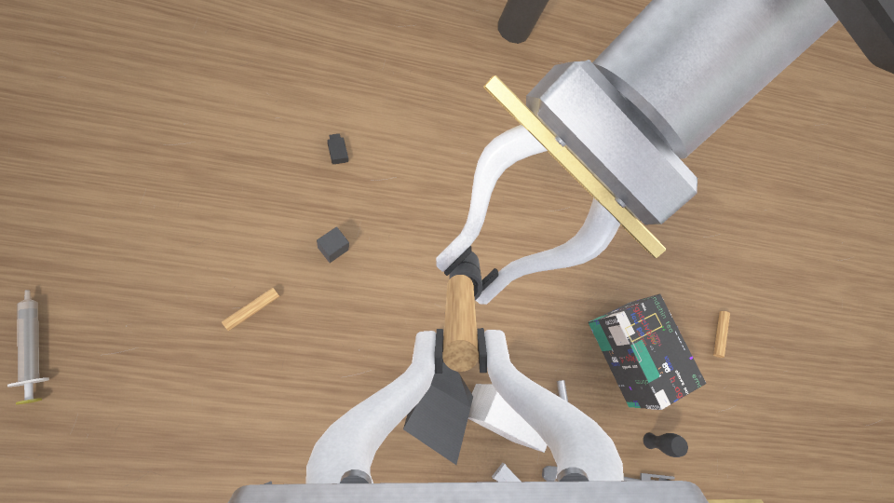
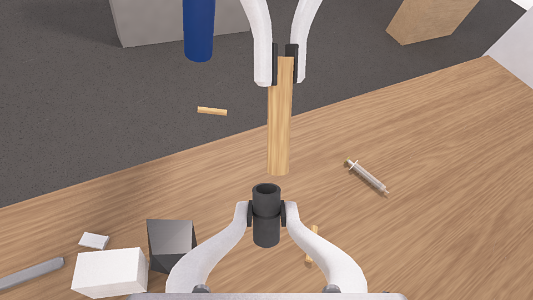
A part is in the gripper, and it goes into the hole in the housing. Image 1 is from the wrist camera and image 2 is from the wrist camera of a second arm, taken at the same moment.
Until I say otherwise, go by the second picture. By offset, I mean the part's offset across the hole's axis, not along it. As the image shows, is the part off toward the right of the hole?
Yes

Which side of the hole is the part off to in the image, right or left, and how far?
Right, 5.4 mm

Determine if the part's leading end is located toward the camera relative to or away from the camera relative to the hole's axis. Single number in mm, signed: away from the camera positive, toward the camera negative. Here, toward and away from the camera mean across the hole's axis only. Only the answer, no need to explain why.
-1.9

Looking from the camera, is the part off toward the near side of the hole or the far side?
Near side
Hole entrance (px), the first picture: [465, 288]
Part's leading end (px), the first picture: [460, 286]
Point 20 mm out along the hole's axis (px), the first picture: [467, 308]
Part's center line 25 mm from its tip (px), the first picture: [460, 314]
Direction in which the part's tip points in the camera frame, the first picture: [0.03, -0.32, 0.95]
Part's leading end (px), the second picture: [277, 171]
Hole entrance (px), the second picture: [266, 188]
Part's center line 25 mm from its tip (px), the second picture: [279, 120]
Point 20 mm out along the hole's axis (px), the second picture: [266, 151]
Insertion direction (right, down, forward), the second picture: [0.00, 0.94, 0.34]
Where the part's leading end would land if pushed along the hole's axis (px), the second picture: [277, 190]
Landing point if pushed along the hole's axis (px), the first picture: [459, 276]
